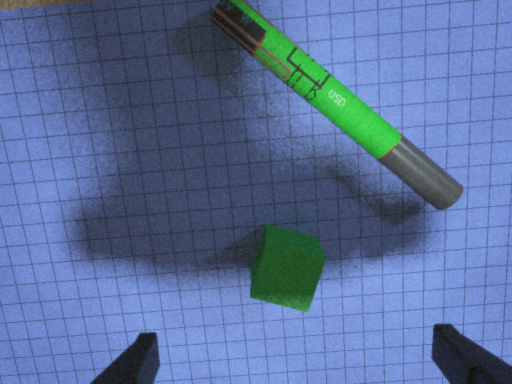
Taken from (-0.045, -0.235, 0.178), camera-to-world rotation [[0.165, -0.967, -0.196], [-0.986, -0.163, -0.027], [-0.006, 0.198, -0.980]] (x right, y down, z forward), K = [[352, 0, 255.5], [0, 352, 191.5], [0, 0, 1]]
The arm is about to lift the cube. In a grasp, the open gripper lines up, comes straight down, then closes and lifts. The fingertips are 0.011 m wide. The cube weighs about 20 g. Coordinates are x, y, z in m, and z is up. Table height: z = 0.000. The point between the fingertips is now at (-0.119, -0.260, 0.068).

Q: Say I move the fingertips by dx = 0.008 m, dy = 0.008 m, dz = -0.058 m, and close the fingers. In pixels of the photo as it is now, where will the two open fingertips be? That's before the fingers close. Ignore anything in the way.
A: (175, 259) and (363, 253)

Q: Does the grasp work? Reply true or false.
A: true

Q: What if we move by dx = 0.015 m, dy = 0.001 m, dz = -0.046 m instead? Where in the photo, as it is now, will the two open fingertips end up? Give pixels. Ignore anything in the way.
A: (187, 258) and (389, 252)

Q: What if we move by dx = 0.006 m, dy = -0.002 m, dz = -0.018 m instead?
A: (178, 307) and (419, 300)

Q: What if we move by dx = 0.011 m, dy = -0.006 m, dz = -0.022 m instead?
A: (191, 294) and (426, 286)
